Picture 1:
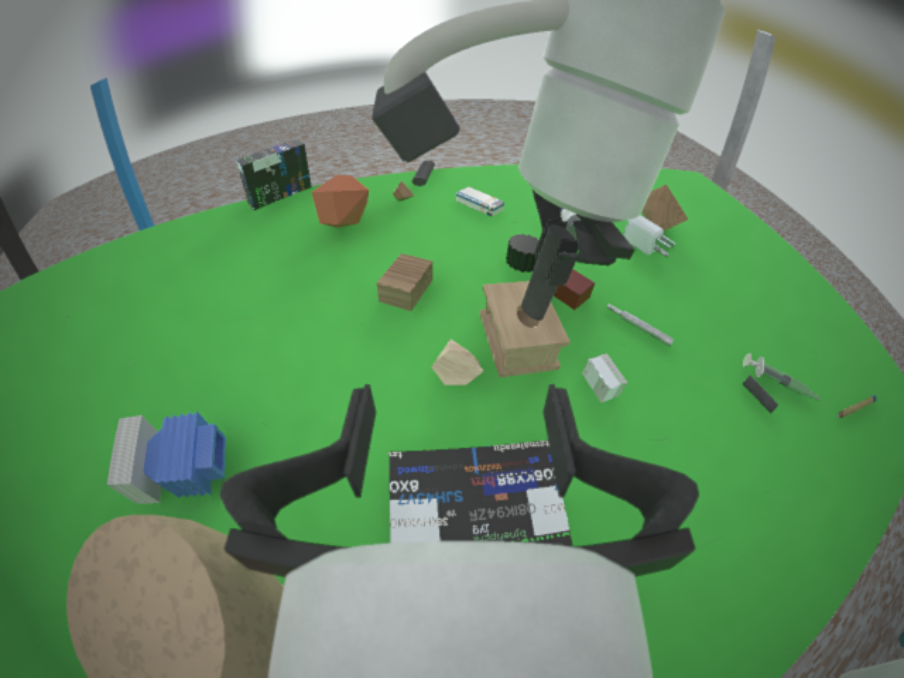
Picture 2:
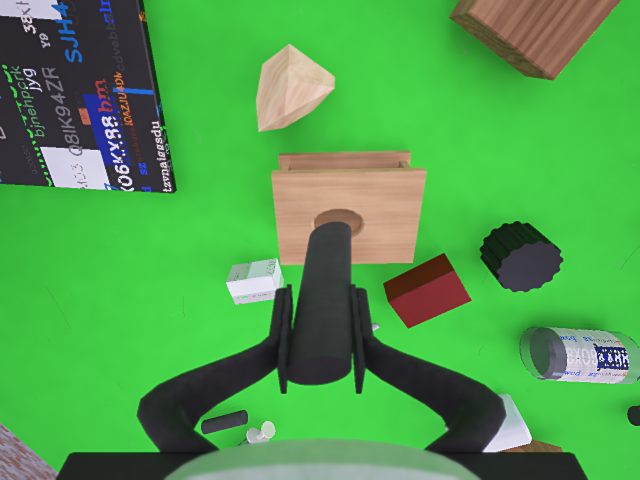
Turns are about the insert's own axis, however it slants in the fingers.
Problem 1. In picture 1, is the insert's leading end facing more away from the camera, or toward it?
away
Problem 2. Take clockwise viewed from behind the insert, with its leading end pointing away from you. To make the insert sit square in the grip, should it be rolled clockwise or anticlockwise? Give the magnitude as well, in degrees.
27 deg clockwise
